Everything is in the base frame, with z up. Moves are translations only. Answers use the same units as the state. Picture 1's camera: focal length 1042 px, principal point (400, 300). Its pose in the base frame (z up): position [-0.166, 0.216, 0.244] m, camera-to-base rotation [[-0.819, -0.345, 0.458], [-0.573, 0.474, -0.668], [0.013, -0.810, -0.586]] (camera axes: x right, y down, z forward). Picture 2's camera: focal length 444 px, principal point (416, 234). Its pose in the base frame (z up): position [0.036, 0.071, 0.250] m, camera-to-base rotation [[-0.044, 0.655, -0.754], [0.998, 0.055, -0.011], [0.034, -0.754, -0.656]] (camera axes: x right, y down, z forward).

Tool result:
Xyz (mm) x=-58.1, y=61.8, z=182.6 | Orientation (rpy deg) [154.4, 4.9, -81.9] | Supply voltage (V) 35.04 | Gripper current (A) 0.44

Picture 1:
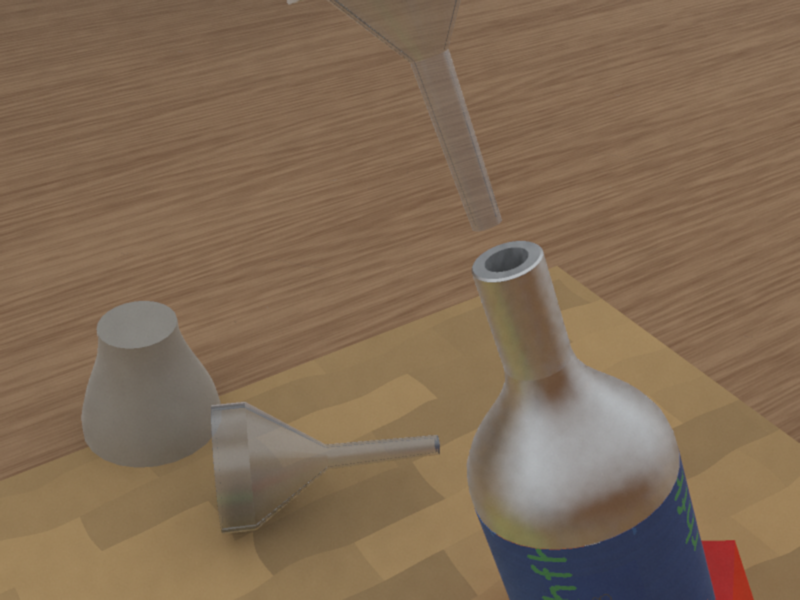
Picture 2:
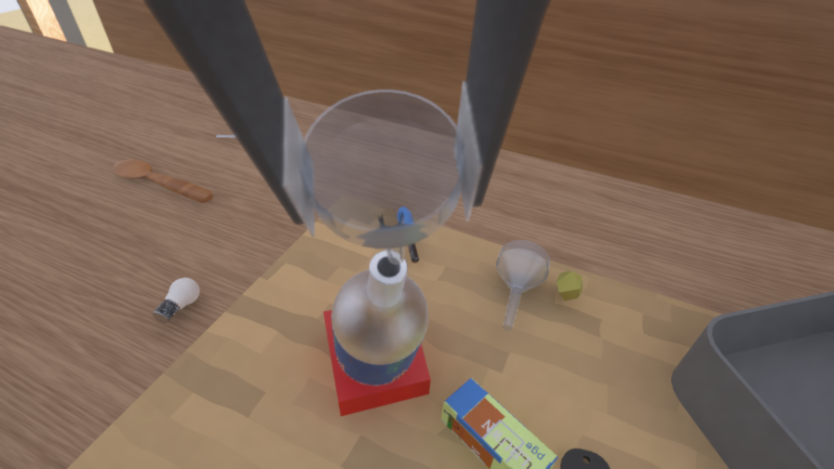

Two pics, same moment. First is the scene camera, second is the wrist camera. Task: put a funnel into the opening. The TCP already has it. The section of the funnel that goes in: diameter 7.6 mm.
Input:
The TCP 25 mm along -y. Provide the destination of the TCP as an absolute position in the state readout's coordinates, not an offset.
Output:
x=-58.1, y=36.8, z=182.6
